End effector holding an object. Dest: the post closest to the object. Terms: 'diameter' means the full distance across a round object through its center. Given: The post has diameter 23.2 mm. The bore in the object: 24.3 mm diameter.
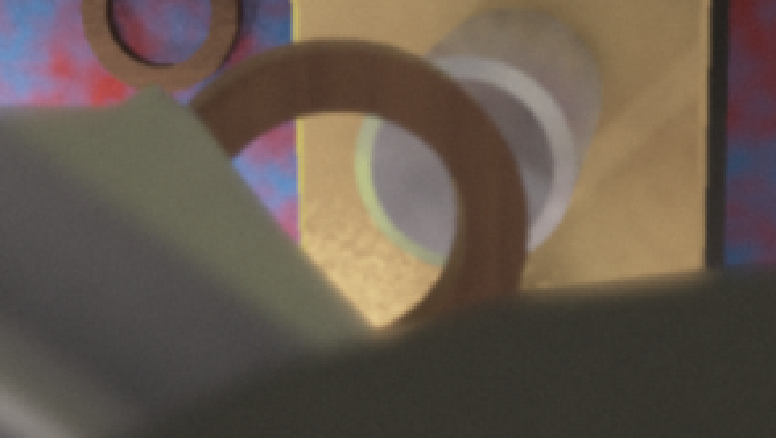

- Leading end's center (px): [328, 221]
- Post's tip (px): [460, 168]
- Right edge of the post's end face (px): [554, 175]
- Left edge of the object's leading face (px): [140, 226]
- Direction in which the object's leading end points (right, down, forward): [0.00, -0.32, 0.95]
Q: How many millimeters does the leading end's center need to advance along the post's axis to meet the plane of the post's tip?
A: Can't tell exactly from nearly end-on: roughly 11 to 29 mm. A side view would help.
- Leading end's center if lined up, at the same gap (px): [429, 213]
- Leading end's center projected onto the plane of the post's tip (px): [369, 176]
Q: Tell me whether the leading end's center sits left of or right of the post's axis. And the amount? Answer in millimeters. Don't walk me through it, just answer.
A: 10 mm left
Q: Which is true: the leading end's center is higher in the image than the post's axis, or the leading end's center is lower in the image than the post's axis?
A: Lower
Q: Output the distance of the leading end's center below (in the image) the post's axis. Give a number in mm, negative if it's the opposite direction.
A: 2
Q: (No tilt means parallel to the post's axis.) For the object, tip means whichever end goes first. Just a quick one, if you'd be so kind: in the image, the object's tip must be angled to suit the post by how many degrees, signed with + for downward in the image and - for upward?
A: +5°
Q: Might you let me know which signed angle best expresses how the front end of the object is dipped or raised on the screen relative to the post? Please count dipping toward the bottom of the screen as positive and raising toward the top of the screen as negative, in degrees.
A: -5°
